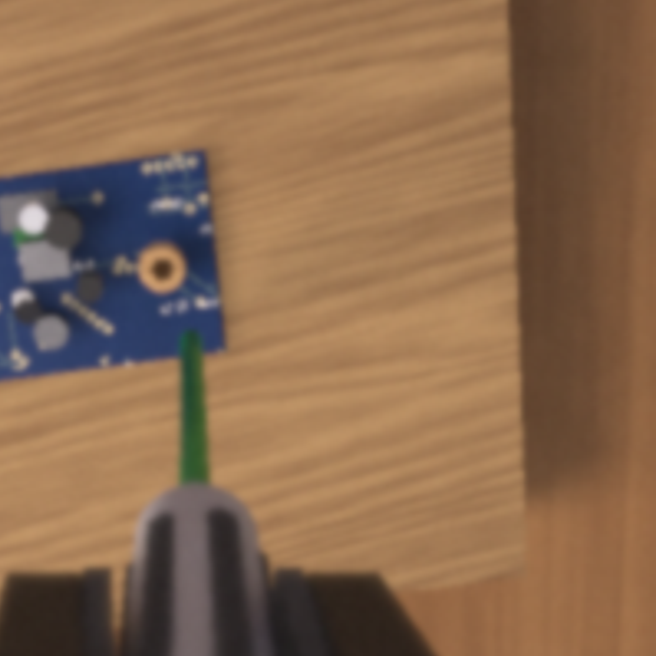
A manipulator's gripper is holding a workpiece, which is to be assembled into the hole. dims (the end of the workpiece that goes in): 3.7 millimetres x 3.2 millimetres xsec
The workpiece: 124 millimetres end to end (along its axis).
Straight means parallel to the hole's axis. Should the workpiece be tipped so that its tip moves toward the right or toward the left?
Its tip should move toward the left.

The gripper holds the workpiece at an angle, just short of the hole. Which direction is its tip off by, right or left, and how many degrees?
Right, 4 degrees

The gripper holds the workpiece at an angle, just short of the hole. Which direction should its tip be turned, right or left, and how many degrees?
Left, 4 degrees

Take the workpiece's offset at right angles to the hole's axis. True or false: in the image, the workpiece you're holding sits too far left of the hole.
False

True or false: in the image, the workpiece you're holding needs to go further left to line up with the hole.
True

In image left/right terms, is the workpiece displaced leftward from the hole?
No

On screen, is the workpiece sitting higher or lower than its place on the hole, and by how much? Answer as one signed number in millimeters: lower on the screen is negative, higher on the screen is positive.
-10 mm

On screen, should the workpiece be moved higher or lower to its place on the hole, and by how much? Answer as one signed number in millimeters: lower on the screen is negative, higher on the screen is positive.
+10 mm
